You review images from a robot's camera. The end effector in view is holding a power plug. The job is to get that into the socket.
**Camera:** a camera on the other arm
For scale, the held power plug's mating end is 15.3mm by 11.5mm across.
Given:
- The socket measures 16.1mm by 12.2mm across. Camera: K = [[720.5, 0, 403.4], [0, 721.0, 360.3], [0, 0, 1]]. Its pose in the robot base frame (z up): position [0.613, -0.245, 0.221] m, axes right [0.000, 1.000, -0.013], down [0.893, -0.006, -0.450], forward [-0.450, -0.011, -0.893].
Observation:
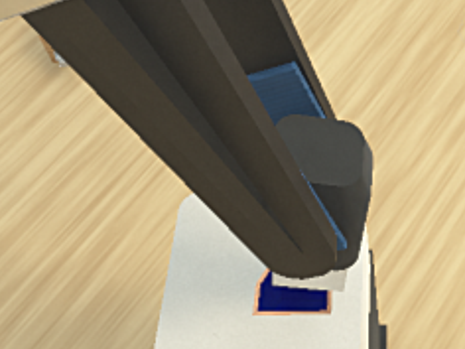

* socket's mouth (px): (294, 288)
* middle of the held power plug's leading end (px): (310, 265)
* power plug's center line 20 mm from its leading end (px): (313, 218)
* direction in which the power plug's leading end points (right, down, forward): [-0.15, 0.33, 0.93]
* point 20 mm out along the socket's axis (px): (279, 236)
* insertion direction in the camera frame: [0.01, 0.45, 0.89]
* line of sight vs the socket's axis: 33.7 degrees
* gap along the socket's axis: 9 mm
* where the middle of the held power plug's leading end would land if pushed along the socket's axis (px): (315, 288)
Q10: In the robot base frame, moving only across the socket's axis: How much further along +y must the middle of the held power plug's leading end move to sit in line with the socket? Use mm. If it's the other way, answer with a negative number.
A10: -5
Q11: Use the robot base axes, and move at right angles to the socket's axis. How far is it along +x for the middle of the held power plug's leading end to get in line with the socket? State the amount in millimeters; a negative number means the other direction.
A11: 0
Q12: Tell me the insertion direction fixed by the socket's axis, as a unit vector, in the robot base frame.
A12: [0.00, 0.00, -1.00]
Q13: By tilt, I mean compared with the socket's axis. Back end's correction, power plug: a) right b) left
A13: b
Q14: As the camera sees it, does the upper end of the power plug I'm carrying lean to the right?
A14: Yes
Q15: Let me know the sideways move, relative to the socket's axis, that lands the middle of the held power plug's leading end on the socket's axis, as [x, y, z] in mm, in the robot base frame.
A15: [0.0, -5.1, 0.0]
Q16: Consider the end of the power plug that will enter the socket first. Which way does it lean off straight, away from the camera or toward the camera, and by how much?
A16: Away from the camera, 9.5°
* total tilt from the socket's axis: 11.9 degrees
